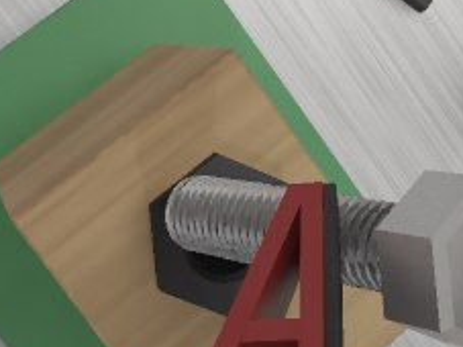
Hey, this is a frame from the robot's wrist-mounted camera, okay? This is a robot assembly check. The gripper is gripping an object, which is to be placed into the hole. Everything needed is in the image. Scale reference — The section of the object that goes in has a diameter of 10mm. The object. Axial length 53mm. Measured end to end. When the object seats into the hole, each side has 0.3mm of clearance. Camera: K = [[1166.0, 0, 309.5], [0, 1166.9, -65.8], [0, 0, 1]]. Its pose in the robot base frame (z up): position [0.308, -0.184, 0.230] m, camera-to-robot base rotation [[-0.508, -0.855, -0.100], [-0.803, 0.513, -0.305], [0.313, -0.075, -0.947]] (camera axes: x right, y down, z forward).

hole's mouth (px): (227, 237)
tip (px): (194, 211)
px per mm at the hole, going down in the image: 7.4
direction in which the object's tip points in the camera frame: [-0.64, 0.08, 0.76]
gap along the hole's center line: 2.9 mm
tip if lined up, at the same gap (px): (232, 240)
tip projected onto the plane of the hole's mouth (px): (189, 208)
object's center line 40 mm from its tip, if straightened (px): (280, 271)

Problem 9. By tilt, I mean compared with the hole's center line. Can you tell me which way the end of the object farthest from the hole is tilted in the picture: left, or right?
Right

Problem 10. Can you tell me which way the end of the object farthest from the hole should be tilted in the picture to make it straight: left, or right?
Left

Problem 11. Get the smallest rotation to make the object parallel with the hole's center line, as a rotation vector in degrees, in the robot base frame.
[-19, 11, 0]

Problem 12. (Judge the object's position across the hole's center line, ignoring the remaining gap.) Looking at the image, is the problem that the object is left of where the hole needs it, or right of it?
It's left of it.

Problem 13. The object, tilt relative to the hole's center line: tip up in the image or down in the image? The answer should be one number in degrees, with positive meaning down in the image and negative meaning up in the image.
1

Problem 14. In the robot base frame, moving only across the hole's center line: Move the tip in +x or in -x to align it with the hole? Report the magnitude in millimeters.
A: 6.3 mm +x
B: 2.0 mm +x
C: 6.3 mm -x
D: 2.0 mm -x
C

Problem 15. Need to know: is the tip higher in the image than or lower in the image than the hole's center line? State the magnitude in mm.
higher, 4.1 mm

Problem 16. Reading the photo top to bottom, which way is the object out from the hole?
Toward the top

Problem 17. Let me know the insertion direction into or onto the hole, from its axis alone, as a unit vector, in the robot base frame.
[0.00, 0.00, -1.00]
